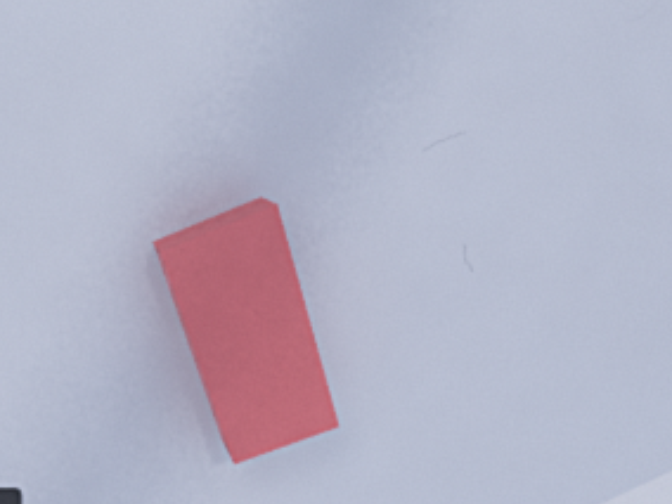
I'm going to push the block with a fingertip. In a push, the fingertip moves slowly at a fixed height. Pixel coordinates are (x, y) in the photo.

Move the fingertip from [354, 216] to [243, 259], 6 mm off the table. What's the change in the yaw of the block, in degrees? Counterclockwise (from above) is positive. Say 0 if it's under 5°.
22
